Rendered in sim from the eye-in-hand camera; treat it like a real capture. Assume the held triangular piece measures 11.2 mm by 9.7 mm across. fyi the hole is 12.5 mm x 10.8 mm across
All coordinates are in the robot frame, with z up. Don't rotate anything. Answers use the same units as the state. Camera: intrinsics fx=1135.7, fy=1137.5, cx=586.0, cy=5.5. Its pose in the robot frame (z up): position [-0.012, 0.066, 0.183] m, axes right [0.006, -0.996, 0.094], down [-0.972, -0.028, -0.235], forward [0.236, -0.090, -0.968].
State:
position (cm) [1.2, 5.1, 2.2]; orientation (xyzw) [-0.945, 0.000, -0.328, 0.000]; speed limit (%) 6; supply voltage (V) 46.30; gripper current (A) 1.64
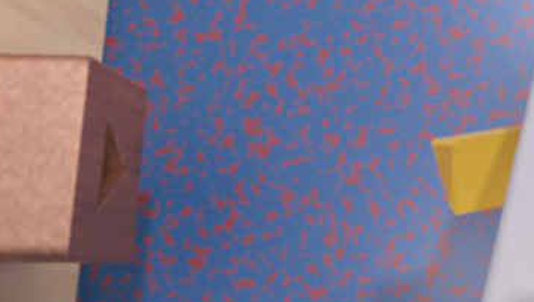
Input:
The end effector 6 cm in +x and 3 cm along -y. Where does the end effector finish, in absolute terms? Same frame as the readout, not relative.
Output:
[7.2, 2.1, 2.2]
